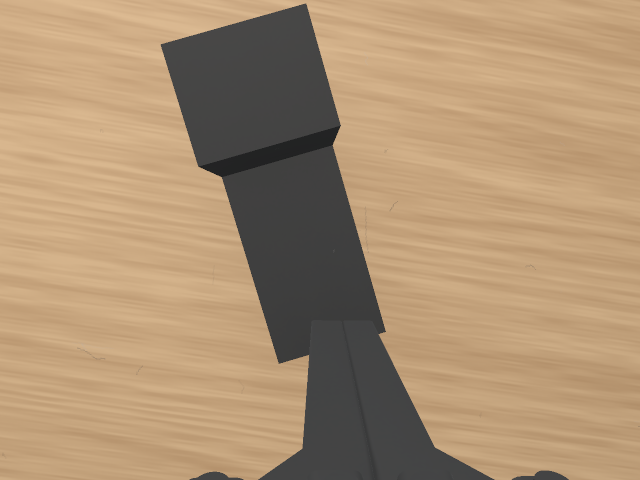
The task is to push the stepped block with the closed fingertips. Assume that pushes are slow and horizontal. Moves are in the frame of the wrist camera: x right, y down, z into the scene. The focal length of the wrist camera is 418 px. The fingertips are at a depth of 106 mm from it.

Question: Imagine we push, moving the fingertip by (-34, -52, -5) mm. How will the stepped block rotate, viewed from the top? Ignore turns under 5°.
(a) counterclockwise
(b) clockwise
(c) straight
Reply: b

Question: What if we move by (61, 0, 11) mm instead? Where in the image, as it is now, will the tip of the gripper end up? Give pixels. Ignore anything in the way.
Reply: (556, 347)

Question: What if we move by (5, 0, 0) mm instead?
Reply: (358, 359)

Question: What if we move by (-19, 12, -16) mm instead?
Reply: (256, 436)

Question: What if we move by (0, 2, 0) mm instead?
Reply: (340, 368)
